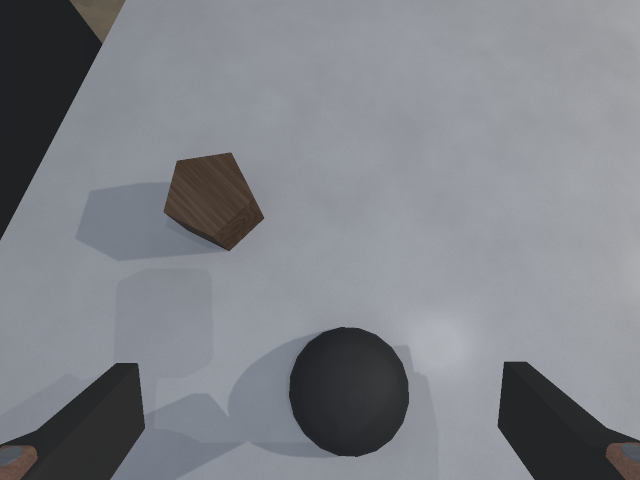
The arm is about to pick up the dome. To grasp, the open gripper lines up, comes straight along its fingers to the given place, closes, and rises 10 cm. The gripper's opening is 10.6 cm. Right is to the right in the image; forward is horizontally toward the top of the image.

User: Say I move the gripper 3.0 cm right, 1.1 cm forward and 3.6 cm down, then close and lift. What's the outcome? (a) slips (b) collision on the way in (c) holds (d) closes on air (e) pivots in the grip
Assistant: a
